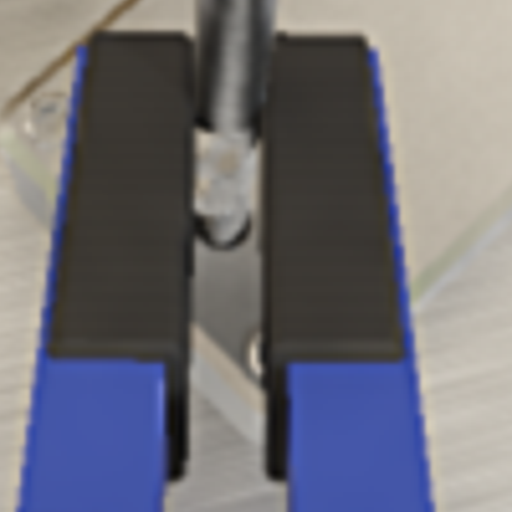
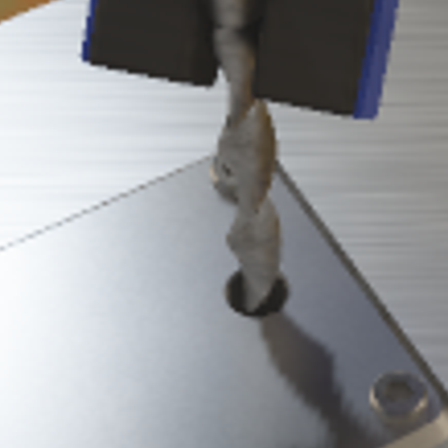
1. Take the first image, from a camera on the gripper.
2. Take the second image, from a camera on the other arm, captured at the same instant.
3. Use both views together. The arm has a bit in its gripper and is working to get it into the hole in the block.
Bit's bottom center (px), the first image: [220, 218]
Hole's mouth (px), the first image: [221, 219]
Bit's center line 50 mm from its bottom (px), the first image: [231, 68]
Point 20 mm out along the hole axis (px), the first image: [225, 169]
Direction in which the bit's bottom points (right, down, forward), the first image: [-0.04, 0.34, 0.94]
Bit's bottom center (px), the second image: [257, 291]
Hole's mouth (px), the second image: [257, 291]
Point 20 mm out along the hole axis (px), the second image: [247, 166]
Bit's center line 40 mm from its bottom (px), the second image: [236, 16]
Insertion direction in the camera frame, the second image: [-0.04, 0.51, 0.86]
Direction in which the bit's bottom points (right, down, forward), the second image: [-0.04, 0.52, 0.86]
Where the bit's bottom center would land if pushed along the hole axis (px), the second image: [257, 291]
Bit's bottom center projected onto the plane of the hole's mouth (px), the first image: [219, 218]
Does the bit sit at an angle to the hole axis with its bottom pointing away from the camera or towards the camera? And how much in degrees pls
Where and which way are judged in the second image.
0°
